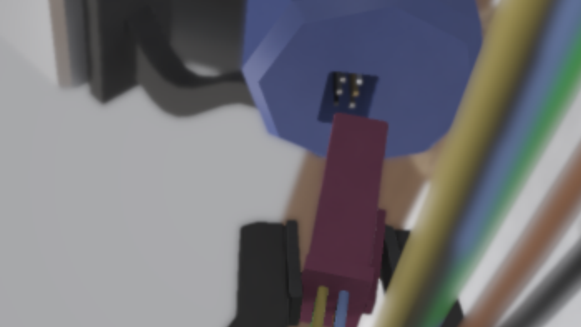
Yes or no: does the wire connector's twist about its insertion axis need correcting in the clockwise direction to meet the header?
Yes

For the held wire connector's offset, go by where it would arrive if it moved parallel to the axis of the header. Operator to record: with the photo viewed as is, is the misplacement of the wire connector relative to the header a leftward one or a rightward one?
Rightward

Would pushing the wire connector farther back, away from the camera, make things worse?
No

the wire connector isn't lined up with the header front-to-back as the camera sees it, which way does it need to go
back, away from the camera

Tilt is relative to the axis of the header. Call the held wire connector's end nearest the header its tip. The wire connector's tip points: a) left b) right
b
